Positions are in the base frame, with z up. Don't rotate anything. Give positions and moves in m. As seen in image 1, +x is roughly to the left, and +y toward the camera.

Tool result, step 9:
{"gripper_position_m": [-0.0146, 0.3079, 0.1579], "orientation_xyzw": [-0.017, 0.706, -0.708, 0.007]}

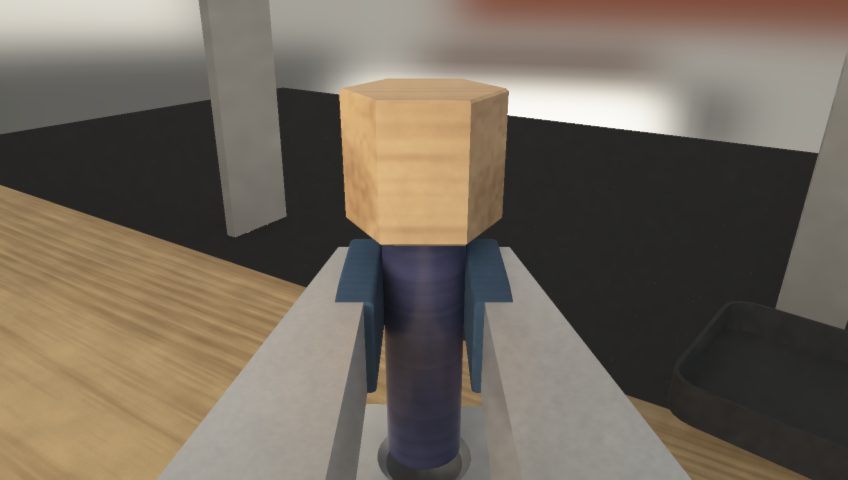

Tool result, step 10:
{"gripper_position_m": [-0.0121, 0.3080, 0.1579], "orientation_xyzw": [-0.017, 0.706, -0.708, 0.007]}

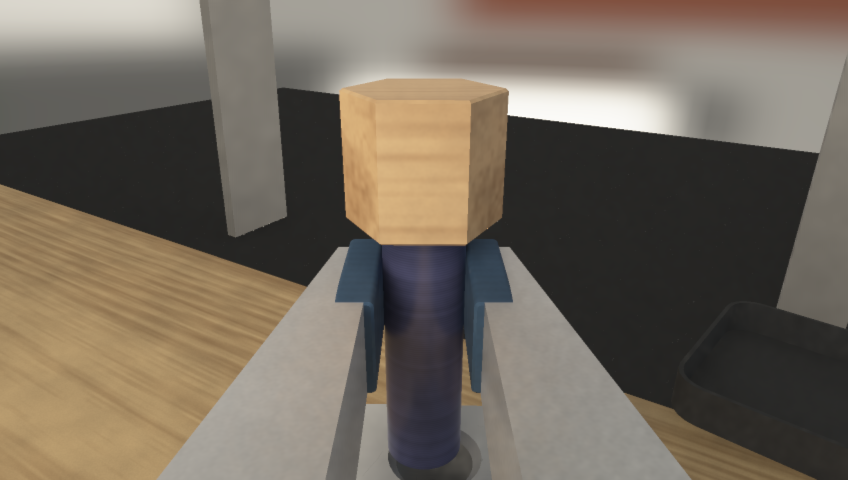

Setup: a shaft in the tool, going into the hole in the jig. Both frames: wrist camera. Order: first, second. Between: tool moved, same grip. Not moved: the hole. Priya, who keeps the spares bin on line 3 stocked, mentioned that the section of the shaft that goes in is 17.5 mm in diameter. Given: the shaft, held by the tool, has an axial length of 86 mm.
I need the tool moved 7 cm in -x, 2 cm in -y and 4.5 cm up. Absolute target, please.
[-0.0821, 0.2880, 0.2029]
